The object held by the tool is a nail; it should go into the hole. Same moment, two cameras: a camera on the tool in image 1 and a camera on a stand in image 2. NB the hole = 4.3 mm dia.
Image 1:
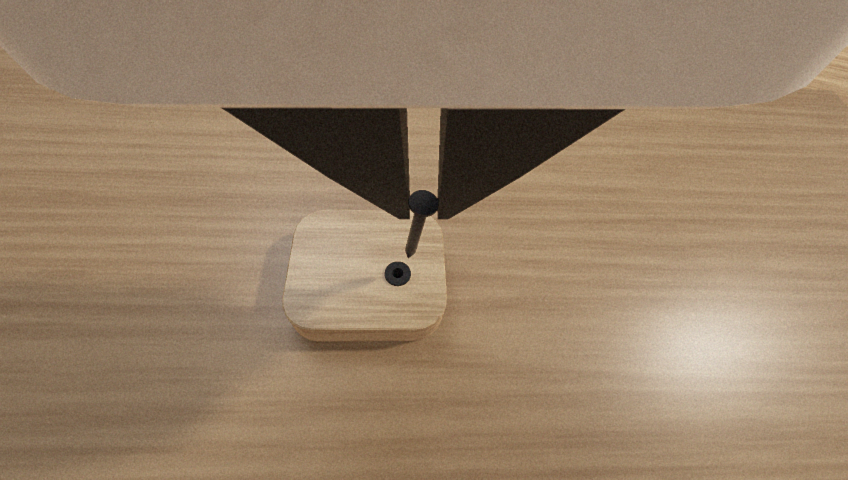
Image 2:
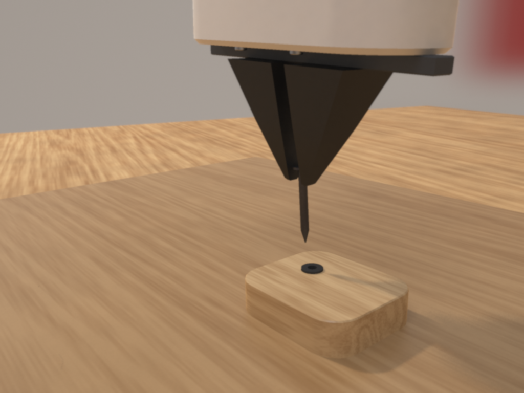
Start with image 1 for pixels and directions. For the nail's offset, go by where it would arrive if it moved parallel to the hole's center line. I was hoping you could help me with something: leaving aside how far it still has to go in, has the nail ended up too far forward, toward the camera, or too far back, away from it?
back

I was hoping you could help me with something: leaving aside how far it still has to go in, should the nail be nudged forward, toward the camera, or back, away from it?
forward

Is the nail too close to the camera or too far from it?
Too far

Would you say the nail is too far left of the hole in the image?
No

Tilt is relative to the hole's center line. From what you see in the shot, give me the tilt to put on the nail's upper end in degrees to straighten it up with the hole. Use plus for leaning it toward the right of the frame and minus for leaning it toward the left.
-5°

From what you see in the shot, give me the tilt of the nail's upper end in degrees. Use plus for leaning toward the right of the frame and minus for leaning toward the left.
5°
